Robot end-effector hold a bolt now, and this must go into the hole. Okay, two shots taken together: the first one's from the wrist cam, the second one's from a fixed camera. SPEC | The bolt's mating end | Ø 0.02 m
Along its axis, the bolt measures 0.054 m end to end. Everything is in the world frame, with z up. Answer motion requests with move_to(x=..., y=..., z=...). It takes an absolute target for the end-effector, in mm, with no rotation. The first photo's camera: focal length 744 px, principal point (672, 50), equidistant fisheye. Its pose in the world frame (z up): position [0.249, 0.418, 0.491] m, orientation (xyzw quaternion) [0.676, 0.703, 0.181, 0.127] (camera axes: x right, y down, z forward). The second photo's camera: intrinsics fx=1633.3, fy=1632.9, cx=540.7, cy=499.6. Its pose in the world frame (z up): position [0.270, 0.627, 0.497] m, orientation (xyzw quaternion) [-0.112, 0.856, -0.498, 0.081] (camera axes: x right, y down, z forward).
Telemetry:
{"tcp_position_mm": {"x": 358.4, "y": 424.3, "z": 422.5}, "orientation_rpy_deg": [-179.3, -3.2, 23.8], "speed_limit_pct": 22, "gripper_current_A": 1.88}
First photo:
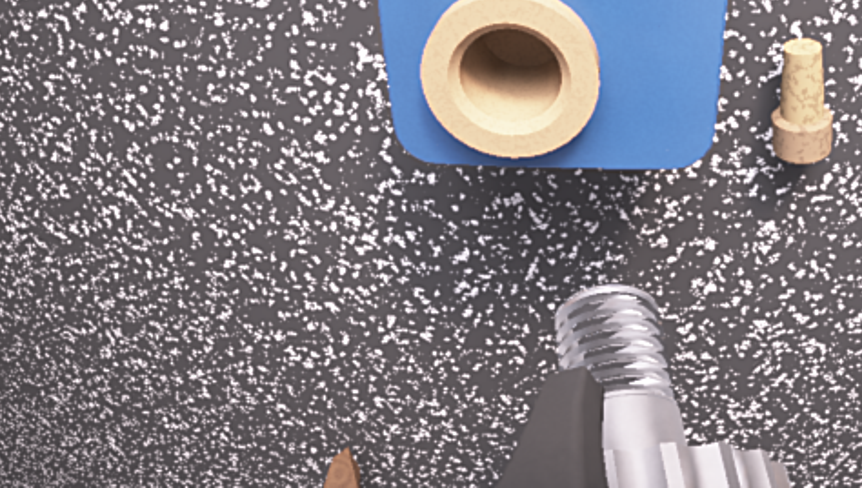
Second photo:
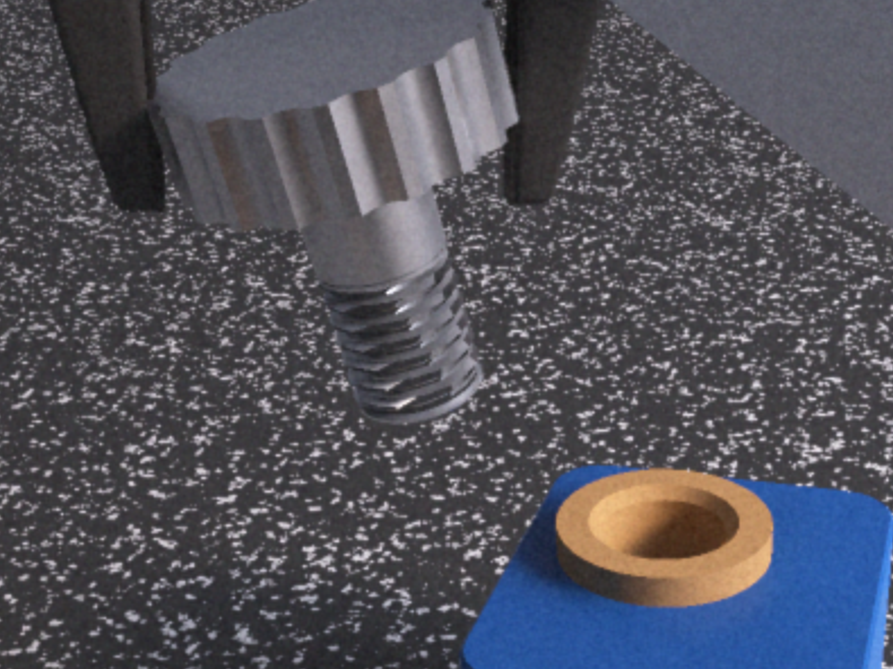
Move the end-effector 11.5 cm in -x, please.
move_to(x=243.4, y=424.3, z=422.5)
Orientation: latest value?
[-179.3, -3.2, 23.8]
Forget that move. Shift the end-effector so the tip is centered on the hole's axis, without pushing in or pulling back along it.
move_to(x=325.0, y=404.6, z=422.5)
